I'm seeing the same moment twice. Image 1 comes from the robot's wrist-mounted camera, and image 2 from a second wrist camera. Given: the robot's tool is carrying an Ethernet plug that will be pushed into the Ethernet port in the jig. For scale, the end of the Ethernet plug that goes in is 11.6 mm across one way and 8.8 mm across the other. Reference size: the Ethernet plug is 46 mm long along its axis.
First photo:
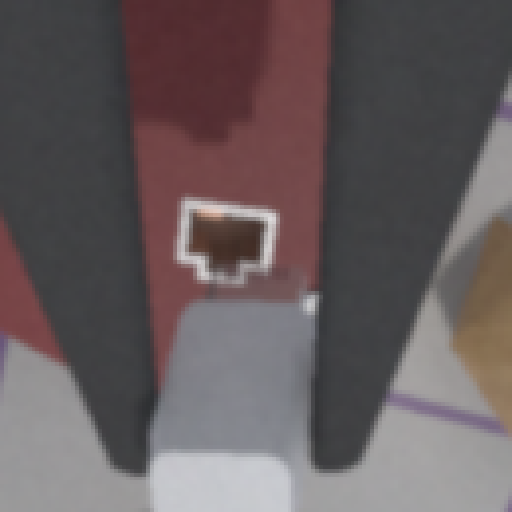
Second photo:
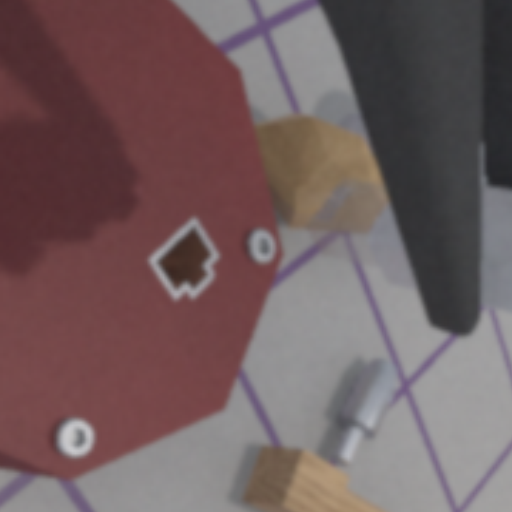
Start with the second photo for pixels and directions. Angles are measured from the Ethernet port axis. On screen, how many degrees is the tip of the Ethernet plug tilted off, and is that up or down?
11°, up
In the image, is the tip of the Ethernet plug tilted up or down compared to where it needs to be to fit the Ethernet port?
up
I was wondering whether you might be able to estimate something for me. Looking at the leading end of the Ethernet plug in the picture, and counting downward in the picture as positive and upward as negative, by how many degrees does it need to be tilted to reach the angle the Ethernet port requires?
+11°
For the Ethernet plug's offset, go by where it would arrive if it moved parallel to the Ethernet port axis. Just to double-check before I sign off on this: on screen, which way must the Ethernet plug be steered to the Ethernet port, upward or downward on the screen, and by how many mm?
Downward, 5.9 mm
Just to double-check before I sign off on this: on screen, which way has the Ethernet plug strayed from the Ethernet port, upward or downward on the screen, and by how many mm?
Upward, 5.9 mm
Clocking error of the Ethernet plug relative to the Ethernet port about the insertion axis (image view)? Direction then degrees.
CCW 9 deg
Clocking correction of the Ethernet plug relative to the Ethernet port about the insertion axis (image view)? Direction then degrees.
CW 9 deg
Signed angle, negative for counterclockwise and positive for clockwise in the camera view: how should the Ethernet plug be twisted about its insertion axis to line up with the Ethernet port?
9°
